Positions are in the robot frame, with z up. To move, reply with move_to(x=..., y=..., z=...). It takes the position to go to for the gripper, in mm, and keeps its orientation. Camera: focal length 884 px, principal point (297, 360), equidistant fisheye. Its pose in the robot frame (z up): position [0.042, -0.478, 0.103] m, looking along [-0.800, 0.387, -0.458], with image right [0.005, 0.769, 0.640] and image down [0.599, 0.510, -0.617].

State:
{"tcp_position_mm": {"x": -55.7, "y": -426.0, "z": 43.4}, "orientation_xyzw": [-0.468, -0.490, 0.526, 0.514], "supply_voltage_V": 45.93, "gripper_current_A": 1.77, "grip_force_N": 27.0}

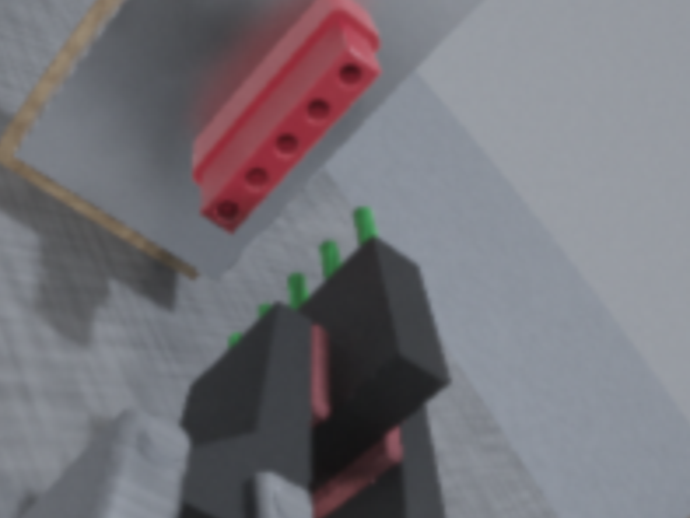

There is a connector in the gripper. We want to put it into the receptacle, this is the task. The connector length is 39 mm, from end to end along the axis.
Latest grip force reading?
27.0 N
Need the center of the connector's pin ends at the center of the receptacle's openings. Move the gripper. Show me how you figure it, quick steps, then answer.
Now at {"x": -55.7, "y": -426.0, "z": 43.4}
Move by {"x": -13.7, "y": -12.5, "z": 12.7}
x: -55.7 - 13.7 = -69.4
y: -426.0 - 12.5 = -438.5
z: 43.4 + 12.7 = 56.1
Final answer: move_to(x=-69.4, y=-438.5, z=56.1)
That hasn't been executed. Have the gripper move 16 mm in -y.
move_to(x=-55.7, y=-442.0, z=43.4)
